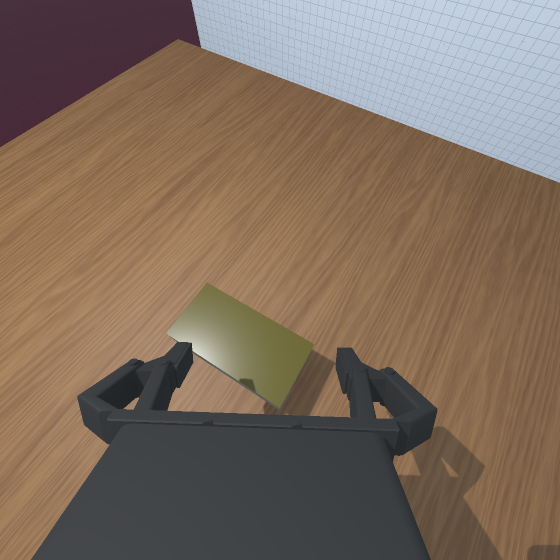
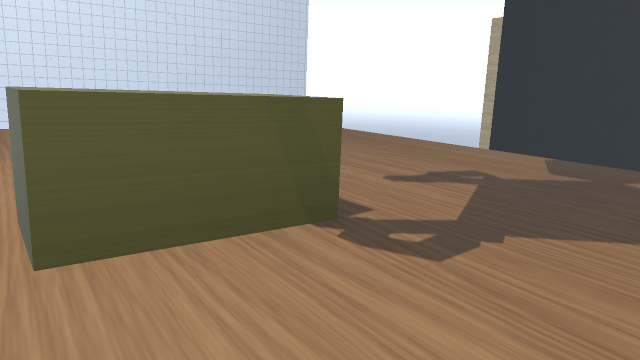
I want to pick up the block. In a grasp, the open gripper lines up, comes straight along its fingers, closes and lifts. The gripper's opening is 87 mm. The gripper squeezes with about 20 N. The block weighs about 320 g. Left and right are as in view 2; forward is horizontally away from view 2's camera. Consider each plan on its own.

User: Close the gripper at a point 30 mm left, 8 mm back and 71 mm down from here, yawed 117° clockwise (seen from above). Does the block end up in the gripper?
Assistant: Yes.

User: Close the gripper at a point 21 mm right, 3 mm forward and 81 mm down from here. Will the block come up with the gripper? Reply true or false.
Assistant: false

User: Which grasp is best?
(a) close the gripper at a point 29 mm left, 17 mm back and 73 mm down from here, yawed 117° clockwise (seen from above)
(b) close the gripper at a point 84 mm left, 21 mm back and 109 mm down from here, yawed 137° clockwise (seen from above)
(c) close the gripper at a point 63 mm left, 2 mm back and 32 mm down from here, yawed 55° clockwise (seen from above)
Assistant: (a)

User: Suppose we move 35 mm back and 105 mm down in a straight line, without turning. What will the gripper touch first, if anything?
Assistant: The block

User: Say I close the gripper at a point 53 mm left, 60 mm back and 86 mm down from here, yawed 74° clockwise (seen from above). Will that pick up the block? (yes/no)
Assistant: no

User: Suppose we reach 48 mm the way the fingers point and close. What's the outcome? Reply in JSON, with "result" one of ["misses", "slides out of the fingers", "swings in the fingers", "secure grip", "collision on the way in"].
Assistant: {"result": "misses"}

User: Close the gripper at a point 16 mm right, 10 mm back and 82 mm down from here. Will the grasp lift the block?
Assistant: No

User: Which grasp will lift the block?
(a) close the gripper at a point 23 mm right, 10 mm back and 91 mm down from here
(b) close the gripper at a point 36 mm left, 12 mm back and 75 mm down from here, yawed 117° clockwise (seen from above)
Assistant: (b)
